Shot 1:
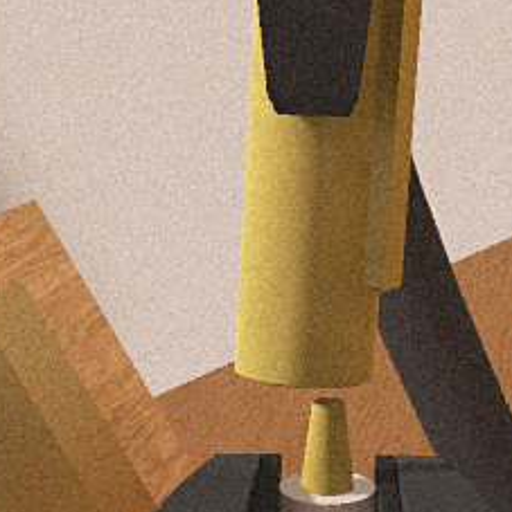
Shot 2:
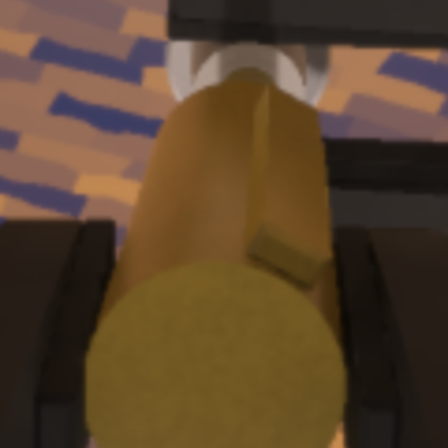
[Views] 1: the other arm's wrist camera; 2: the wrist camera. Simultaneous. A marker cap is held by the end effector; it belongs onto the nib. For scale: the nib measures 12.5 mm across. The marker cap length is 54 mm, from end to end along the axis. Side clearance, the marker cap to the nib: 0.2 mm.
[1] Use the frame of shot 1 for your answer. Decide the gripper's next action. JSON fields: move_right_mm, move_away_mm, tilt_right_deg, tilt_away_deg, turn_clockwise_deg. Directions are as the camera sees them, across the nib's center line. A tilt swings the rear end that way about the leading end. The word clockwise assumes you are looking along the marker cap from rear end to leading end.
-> {"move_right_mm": 2.9, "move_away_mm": -0.9, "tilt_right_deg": -3, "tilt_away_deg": -1, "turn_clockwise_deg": 0}
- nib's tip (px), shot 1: [328, 401]
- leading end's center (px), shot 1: [304, 373]
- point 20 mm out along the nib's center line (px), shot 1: [332, 228]
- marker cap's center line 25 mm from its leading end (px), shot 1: [317, 156]
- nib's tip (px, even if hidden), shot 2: [248, 125]
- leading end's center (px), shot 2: [238, 165]
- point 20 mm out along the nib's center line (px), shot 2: [248, 192]
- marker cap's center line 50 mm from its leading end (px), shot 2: [216, 363]
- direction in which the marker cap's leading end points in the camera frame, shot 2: [-0.03, -0.11, 0.99]
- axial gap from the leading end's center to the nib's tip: 0.31 cm
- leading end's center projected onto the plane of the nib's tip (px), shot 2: [238, 155]
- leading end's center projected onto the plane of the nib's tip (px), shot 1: [303, 399]
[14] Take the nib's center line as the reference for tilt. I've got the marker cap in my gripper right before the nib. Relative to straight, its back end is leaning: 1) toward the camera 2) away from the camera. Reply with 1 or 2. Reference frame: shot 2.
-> 1
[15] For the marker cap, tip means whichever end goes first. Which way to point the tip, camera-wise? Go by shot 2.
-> Toward the camera.
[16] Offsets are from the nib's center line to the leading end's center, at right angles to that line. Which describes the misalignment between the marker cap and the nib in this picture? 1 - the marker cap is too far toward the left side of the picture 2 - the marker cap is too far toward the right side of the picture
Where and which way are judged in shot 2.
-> 1
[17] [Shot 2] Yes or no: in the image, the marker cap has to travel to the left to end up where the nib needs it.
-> No
